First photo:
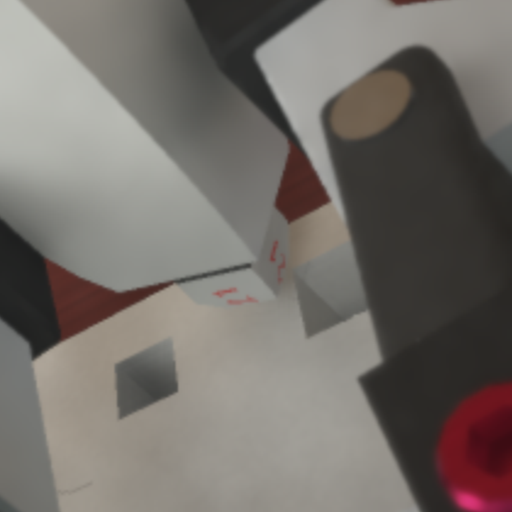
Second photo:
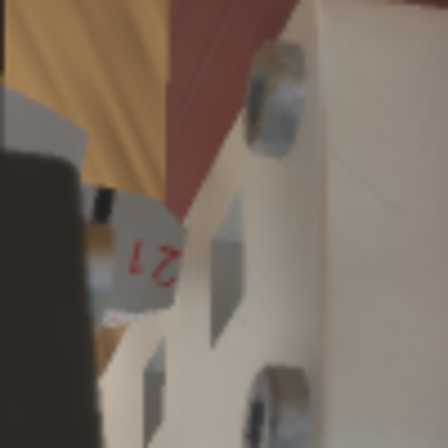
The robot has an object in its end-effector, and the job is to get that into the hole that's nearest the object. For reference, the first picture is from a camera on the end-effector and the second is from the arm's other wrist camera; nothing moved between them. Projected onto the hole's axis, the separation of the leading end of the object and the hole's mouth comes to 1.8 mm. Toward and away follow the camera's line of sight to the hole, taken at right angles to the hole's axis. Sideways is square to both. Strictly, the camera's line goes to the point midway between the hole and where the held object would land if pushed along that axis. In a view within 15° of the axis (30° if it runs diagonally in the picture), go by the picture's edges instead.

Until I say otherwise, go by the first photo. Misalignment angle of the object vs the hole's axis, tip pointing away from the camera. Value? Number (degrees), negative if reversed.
-4.7
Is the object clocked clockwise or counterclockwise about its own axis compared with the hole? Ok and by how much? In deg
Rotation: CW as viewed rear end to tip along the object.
19.3 degrees clockwise
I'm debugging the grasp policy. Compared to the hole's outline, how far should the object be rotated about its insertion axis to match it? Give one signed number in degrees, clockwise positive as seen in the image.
-19.3°
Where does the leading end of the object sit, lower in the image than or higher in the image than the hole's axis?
lower
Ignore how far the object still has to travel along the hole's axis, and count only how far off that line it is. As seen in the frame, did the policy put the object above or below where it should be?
Below
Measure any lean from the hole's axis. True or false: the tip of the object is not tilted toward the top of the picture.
True
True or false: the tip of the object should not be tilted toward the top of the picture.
False
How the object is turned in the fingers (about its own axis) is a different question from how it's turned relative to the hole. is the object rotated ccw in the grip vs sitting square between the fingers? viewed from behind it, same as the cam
no
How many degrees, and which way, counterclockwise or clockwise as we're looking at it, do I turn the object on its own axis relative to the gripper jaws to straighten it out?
28.3 degrees counterclockwise
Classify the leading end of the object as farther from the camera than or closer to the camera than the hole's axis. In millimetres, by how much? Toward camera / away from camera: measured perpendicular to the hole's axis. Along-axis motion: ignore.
4.4 mm farther
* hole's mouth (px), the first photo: [340, 282]
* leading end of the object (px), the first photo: [258, 281]
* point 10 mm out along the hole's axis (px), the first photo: [264, 208]
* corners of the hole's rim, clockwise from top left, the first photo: [291, 269], [374, 227], [395, 297], [306, 338]
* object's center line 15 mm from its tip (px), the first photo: [144, 158]
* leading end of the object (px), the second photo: [172, 272]
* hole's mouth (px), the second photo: [227, 266]
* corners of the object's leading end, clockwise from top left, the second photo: [172, 239], [188, 229], [173, 306], [157, 314]
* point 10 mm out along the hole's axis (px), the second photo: [55, 245]
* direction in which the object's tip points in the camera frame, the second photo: [0.97, 0.22, 0.08]
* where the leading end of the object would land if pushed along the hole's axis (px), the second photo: [202, 276]
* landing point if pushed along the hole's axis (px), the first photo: [272, 293]
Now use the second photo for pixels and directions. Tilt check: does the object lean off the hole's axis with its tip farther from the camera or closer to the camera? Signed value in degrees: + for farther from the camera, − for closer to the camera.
-1.8
